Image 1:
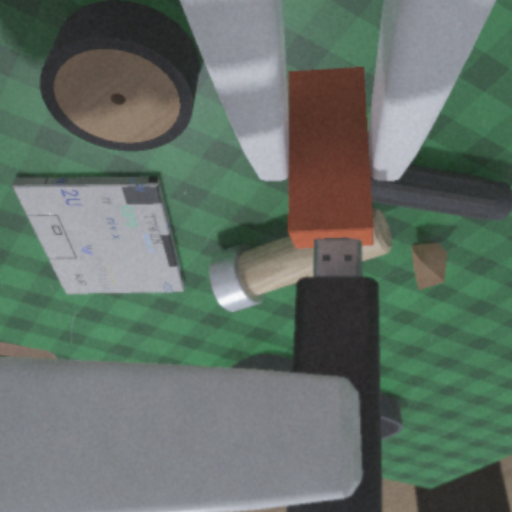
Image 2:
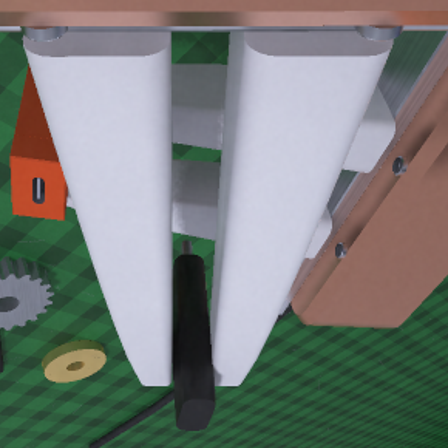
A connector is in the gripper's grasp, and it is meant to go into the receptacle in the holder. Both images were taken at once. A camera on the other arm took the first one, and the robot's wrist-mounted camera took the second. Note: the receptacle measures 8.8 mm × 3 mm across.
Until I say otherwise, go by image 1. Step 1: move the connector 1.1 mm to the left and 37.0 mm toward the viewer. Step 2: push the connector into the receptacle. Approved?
Not yet. That move goes the wrong way. Swing the connector's tail end 2 deg to the right, pivoting on its tip. Move the connector 1.1 mm to the left and 37.0 mm away from the viewer. Then slide it straight in.

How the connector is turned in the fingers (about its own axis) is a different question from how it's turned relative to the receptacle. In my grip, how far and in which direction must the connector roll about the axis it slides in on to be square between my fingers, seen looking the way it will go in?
9° counterclockwise

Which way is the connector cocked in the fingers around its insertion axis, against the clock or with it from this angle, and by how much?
With the clock, 9°

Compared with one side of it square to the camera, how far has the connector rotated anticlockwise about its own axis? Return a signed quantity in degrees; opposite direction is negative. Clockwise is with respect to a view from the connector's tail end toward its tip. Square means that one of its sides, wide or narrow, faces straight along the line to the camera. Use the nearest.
4
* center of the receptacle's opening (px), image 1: (332, 239)
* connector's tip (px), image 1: (338, 240)
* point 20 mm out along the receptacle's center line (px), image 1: (334, 328)
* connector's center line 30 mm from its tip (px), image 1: (335, 434)
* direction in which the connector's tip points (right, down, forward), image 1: [0.03, -0.89, 0.45]
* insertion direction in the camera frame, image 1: [-0.01, -0.91, 0.42]
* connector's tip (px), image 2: (184, 251)
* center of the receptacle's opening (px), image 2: (38, 191)
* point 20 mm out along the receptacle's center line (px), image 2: (28, 252)
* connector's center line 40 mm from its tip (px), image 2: (193, 387)
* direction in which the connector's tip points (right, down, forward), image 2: [-0.04, -0.82, 0.58]
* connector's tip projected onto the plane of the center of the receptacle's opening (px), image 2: (184, 218)
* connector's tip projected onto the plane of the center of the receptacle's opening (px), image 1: (336, 179)
